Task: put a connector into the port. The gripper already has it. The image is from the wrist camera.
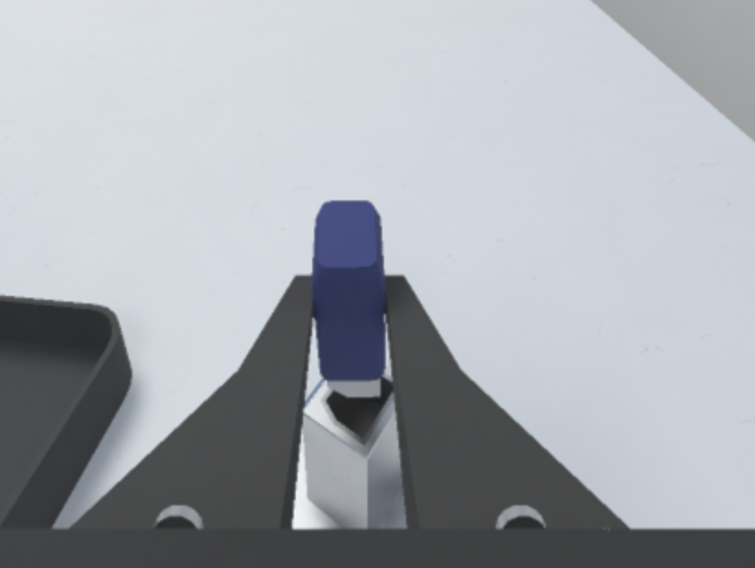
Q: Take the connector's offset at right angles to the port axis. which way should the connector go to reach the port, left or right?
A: right

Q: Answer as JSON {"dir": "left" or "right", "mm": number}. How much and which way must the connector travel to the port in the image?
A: {"dir": "right", "mm": 1.3}

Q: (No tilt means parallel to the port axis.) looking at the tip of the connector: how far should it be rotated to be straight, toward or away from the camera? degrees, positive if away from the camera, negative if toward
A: -7°

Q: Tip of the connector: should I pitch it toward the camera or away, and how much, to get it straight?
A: Toward, 7°

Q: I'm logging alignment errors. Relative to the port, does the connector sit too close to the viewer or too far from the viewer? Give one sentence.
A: It sits too far from the viewer.

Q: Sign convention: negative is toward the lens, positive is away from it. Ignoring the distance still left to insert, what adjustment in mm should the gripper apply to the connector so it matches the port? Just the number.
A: -0.9

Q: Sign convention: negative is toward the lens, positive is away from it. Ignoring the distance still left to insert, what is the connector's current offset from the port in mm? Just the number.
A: 0.9

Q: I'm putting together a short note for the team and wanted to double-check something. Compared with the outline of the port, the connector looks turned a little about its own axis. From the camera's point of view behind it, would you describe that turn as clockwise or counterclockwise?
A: Counterclockwise
